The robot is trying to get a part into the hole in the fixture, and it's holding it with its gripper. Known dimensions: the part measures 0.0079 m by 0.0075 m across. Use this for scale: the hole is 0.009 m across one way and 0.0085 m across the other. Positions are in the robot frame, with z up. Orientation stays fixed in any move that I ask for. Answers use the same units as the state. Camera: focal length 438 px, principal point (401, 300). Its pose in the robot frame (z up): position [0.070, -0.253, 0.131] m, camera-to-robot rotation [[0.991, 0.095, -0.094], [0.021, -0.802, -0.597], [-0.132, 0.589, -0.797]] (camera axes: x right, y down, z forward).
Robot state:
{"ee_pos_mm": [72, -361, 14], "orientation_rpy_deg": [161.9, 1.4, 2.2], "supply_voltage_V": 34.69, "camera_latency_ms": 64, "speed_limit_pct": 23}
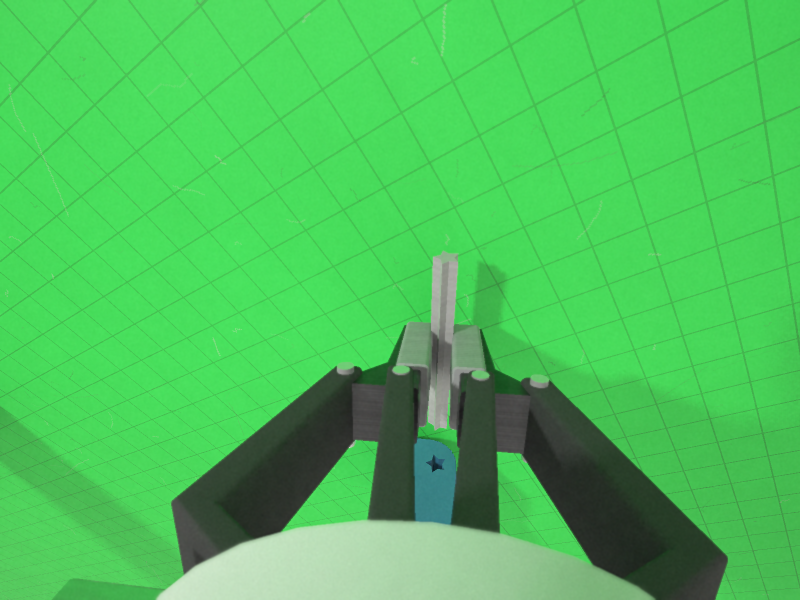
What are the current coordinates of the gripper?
[72, -361, 14]
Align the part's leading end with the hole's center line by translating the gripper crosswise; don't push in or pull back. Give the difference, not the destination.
[0, 0, 0]
